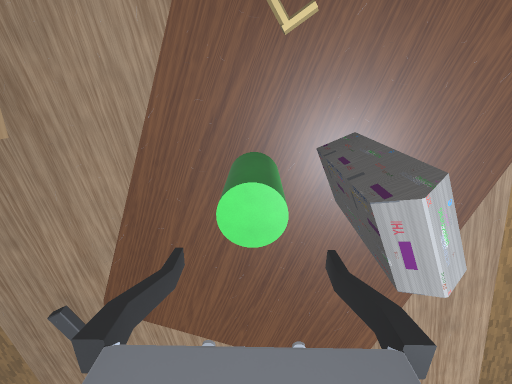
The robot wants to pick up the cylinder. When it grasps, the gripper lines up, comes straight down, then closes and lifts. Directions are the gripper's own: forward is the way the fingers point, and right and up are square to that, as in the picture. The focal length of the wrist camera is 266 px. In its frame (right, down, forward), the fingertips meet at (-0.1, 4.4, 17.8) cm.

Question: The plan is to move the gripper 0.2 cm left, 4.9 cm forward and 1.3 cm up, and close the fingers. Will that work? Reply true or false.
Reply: true

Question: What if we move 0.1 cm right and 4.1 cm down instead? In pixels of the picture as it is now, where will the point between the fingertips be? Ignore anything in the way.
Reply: (255, 305)

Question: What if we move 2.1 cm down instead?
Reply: (254, 283)

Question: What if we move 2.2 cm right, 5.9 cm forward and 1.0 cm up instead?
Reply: (282, 207)

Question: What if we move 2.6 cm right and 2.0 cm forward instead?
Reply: (290, 242)
